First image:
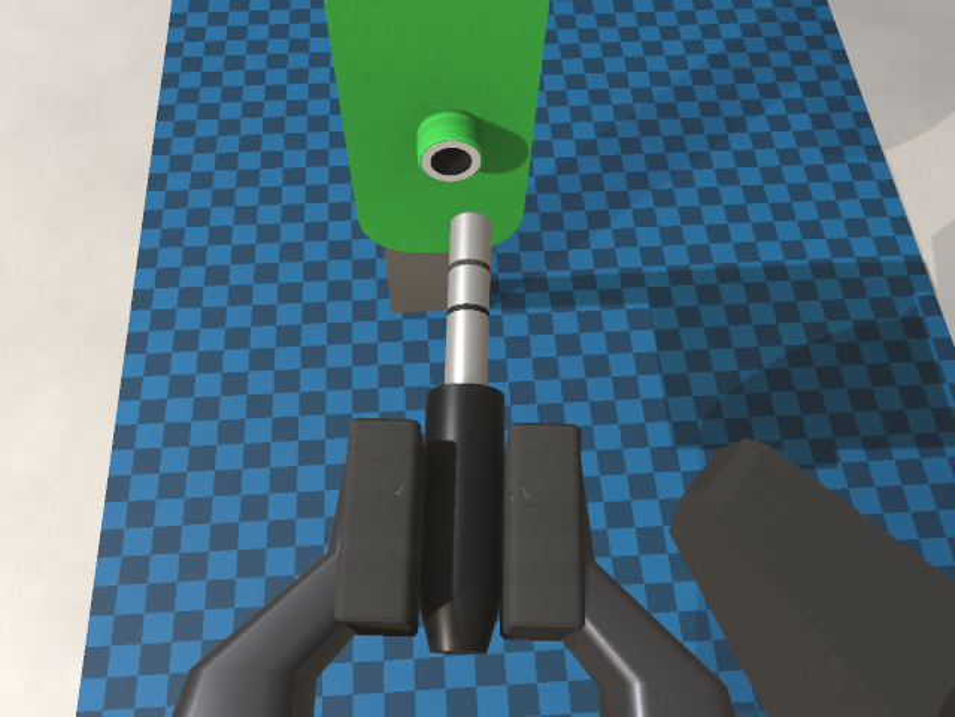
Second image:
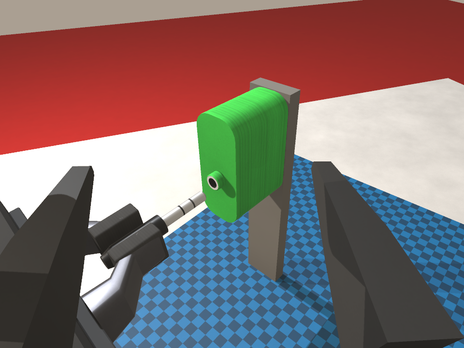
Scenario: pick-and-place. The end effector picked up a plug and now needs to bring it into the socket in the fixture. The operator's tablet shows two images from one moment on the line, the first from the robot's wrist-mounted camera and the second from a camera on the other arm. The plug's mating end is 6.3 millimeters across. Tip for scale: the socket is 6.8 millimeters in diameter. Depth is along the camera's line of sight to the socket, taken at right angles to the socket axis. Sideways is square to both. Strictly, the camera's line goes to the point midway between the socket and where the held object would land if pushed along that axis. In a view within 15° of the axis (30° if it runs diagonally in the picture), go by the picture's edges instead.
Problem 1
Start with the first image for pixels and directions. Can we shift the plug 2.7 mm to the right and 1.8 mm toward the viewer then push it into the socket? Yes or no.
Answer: No. That move goes the wrong way. Swing the plug's back end 4° to the right and 5° toward the viewer, pivoting on its leading end. Shift the plug 2.7 mm to the left and 1.8 mm toward the viewer. Then push it straight in.
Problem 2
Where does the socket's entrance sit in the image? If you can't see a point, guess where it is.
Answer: [451, 161]
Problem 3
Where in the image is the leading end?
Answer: [470, 218]
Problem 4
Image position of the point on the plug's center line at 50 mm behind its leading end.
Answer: [461, 534]
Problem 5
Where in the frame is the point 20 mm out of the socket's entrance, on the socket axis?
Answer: [455, 264]
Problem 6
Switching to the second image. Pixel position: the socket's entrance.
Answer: [212, 183]
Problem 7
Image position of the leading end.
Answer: [203, 195]
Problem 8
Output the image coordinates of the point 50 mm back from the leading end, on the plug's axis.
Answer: [130, 245]
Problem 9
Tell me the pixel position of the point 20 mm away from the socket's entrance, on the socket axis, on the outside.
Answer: [187, 198]
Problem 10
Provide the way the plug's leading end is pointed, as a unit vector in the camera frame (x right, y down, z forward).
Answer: [0.72, -0.49, 0.48]
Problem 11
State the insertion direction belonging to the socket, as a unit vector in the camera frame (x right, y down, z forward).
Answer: [0.68, -0.44, 0.58]
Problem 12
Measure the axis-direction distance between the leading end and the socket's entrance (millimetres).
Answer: 10.2 mm
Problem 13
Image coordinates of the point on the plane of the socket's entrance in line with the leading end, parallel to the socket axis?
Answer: [215, 187]
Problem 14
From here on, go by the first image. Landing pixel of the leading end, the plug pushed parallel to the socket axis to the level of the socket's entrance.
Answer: [468, 168]
